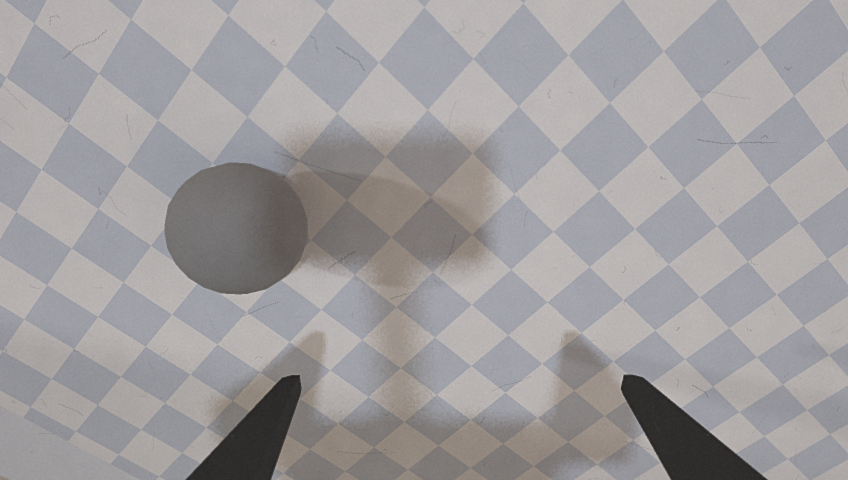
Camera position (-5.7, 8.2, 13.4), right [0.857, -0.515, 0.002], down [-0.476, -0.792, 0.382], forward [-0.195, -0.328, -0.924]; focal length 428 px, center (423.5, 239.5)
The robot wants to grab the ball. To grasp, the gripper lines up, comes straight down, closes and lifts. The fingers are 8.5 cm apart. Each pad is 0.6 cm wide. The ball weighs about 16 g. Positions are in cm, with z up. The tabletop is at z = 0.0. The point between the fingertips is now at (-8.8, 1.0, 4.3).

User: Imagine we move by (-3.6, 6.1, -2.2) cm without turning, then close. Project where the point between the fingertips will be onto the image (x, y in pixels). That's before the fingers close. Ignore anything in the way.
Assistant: (237, 230)

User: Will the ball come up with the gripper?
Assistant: Yes

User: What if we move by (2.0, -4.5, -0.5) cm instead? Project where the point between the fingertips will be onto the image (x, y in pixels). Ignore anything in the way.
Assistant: (591, 443)

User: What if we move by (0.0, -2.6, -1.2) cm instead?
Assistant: (499, 412)
